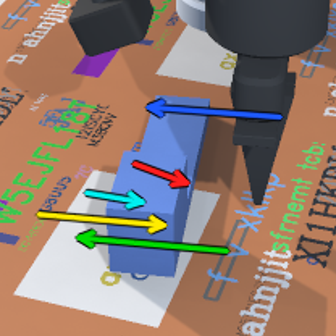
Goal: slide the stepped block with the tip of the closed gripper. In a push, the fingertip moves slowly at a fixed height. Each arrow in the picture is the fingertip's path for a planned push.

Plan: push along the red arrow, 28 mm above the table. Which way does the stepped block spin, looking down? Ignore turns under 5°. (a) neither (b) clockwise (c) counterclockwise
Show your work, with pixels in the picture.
The push goes from [134, 163] to [186, 183].
In the picture, it goes mostly right.
The center of mass is at [157, 188]. Projected to the push's height, it's at [157, 172].
The push's line passes through the center of mass.
Pushing right, through the center of mass, slides it with almost no turn.
Answer: a
